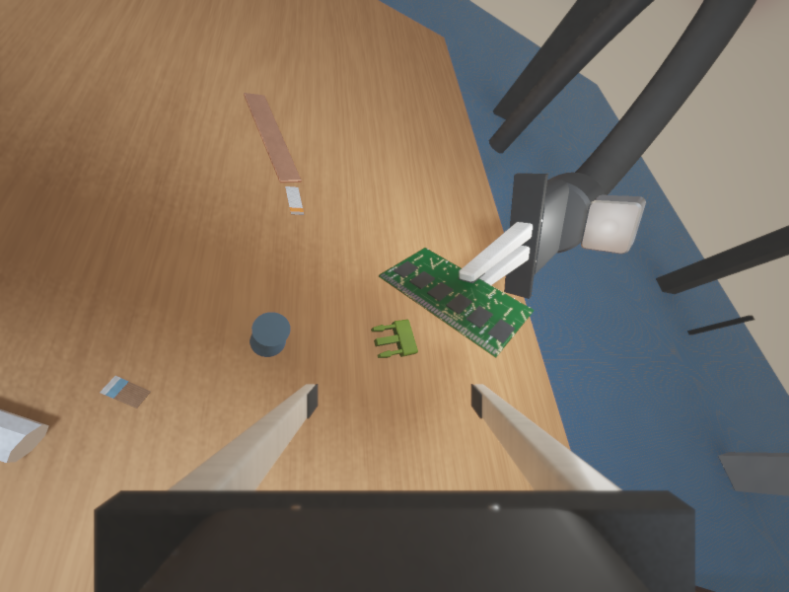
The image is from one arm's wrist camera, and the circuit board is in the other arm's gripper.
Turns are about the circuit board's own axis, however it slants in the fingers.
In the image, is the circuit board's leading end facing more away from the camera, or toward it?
toward
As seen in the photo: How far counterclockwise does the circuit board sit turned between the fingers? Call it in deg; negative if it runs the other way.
-18
